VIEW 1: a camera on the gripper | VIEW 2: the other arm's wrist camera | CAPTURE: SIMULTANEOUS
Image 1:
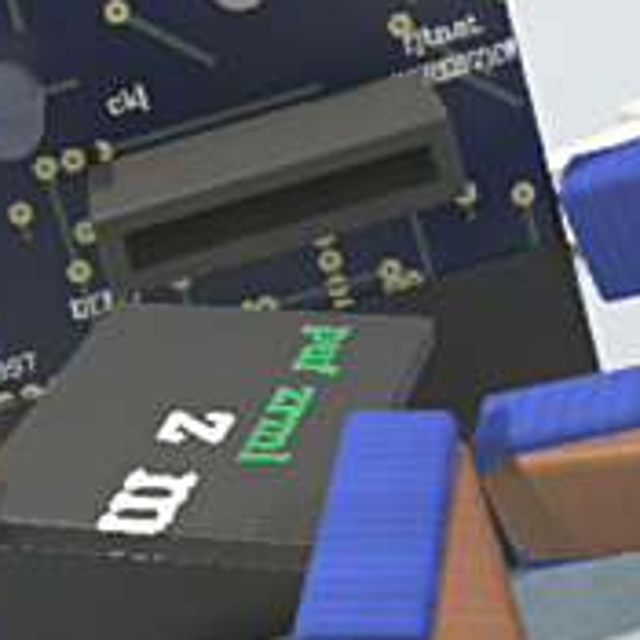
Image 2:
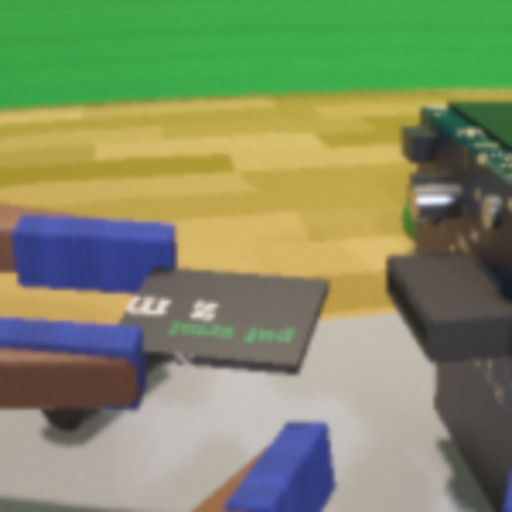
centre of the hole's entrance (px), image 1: (281, 207)
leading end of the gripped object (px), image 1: (273, 321)
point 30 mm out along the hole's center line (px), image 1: (323, 344)
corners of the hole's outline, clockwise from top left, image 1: (119, 234), (430, 142), (441, 181), (132, 273)
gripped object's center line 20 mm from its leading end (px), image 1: (190, 451)
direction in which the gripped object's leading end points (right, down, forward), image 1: [0.26, -0.36, 0.90]
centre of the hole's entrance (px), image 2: (405, 305)
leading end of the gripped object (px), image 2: (315, 325)
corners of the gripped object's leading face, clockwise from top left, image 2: (329, 279), (330, 289), (299, 375), (298, 364)
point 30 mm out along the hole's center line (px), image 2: (217, 319)
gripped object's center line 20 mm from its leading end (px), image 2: (197, 315)
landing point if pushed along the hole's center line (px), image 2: (400, 318)
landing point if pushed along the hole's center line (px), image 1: (256, 258)

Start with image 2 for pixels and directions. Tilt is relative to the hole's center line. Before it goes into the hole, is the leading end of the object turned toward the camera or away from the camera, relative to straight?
toward

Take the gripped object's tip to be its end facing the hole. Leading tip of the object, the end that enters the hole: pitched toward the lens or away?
Toward the lens

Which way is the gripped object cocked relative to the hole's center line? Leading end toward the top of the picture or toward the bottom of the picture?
down

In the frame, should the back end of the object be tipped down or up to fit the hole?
down

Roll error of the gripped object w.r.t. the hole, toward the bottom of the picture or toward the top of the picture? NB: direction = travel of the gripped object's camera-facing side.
down

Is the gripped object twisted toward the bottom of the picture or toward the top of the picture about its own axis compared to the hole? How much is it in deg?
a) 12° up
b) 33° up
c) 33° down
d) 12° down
d

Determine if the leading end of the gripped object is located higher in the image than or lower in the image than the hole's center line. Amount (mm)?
2.0 mm lower

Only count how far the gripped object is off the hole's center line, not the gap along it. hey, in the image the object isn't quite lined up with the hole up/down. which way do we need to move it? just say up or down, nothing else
up

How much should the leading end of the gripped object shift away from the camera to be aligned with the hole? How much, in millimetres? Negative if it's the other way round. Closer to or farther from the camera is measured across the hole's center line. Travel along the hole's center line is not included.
-4.1

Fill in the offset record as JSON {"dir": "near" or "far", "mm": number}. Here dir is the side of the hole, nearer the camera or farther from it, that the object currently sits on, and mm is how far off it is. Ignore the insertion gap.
{"dir": "far", "mm": 4.1}

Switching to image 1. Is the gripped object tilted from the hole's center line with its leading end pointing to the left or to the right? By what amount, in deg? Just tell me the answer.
22° right

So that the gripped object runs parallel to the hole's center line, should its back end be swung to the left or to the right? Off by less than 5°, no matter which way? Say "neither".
right
